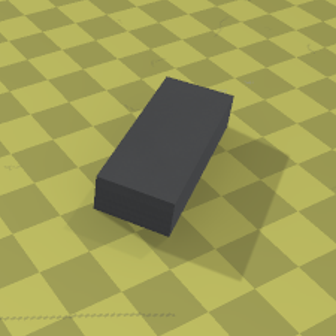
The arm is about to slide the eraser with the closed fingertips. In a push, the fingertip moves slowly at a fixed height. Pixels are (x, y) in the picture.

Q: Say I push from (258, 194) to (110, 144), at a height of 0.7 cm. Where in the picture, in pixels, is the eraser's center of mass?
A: (167, 149)

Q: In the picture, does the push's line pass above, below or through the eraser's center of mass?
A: Below it

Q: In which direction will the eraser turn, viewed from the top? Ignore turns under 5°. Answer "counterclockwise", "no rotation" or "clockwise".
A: clockwise
